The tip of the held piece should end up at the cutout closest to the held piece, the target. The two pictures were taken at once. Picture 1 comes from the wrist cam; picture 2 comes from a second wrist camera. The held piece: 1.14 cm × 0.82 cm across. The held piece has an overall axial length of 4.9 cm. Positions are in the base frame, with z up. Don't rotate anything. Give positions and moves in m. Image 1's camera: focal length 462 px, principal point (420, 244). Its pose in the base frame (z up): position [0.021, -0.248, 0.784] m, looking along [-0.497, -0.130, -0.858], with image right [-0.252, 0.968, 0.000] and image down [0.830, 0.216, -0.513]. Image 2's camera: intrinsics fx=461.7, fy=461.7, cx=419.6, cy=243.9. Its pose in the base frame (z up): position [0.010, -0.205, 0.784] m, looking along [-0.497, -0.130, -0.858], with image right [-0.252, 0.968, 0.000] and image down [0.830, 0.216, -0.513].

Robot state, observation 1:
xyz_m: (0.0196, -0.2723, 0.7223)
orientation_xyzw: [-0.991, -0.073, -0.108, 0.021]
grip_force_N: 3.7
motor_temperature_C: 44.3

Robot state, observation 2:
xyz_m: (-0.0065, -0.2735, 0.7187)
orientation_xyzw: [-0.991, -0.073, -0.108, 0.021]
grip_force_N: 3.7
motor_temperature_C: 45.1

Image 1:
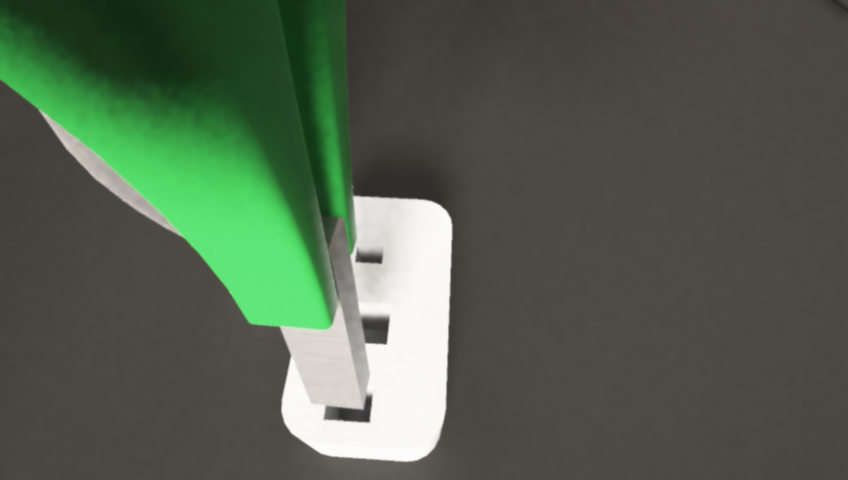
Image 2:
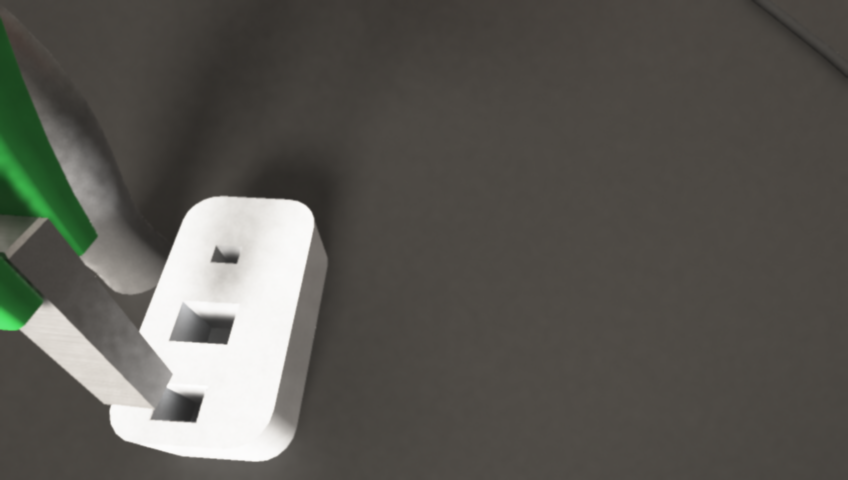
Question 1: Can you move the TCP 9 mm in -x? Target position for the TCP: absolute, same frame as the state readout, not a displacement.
(-0.0155, -0.2735, 0.7187)
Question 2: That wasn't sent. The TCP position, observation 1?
(0.0196, -0.2723, 0.7223)
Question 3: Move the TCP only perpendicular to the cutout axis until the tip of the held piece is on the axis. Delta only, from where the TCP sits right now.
(-0.0011, -0.0015, 0.0000)
